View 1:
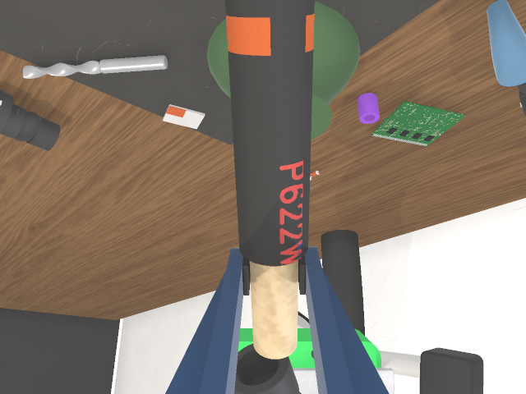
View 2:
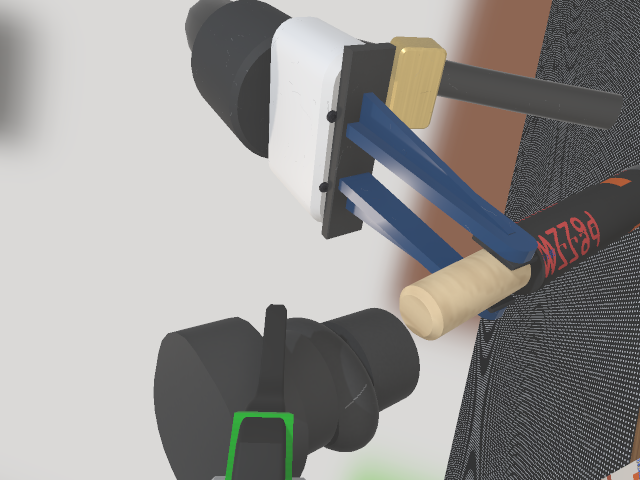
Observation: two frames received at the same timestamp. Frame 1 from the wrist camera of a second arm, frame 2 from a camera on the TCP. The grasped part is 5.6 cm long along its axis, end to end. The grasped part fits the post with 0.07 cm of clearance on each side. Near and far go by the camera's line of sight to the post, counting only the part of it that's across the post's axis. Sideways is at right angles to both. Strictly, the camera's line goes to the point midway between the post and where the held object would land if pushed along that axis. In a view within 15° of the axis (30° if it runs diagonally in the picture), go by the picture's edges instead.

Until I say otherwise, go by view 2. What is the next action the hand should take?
Swing the grasped part's back end 5.7° down in the image and 12.9° away from the camera, pivoting on its leading end. Move the grasped part 4 mm up in the image and 6 mm toward the camera. Then slide it straight on.
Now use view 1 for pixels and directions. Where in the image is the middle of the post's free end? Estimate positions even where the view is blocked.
(275, 346)
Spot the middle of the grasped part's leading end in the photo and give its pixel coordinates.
(257, 366)
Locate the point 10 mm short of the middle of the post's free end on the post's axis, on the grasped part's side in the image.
(275, 365)
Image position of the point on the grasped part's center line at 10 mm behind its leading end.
(264, 383)
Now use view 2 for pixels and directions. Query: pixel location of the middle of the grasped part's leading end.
(382, 353)
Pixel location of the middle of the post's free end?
(415, 315)
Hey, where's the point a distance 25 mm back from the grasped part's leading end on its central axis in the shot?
(312, 382)
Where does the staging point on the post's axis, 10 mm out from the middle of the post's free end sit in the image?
(389, 330)
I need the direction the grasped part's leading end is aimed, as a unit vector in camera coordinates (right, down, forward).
[0.76, -0.11, 0.64]
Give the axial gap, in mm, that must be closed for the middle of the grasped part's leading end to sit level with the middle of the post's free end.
12 mm
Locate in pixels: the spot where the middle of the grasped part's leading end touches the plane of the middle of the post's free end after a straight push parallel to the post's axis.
(413, 335)
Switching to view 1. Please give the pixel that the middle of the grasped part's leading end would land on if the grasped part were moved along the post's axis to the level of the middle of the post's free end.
(256, 343)
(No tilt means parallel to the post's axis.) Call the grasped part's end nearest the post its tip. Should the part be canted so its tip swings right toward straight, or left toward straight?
Right
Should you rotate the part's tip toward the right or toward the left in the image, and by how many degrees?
Toward the right, 14.1°
